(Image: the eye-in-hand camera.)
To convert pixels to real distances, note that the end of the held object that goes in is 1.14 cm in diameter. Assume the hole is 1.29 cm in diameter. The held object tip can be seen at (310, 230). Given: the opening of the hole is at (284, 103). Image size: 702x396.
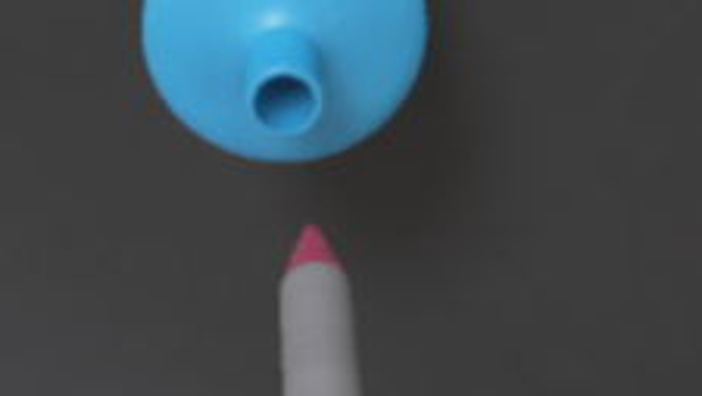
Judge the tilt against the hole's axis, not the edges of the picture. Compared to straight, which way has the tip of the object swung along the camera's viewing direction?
Away from the camera
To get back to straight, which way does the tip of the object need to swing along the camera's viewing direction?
Toward the camera
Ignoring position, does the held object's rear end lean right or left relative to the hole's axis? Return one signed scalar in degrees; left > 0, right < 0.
-1
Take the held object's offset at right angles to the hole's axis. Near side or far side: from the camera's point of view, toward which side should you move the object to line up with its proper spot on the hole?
Near side
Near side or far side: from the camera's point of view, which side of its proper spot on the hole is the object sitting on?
Far side
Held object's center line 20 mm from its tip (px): (315, 298)
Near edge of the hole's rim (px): (283, 74)
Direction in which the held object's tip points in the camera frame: [-0.02, -0.69, 0.72]
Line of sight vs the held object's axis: 34°
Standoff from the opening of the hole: 38.9 mm
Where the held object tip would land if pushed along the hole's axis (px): (307, 118)
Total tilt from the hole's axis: 2°
